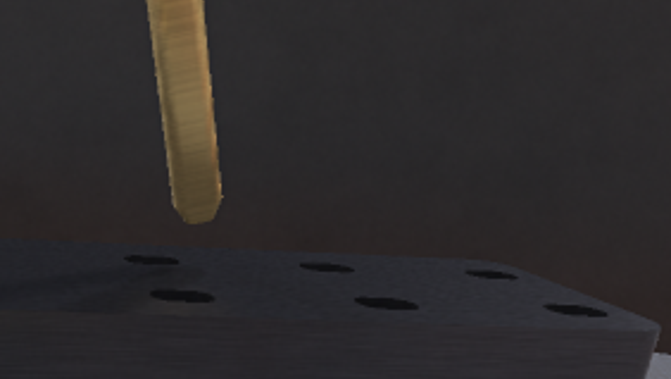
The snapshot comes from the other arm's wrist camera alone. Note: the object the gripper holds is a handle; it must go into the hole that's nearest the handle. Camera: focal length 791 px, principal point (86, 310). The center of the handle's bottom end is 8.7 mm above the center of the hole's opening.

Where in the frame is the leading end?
(199, 219)

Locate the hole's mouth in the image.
(151, 260)

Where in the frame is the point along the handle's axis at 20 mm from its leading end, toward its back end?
(188, 119)

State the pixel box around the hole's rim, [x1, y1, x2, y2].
[123, 255, 180, 265]

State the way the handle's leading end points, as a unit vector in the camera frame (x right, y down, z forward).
[0.17, 0.86, 0.49]

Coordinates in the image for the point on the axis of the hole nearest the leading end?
(156, 216)

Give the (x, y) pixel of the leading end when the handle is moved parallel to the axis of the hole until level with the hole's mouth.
(194, 262)

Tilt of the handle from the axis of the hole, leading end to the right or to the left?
right

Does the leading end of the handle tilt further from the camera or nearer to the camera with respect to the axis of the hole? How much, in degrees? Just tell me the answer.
further, 15°

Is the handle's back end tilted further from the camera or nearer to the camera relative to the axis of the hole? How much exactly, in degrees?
nearer, 15°
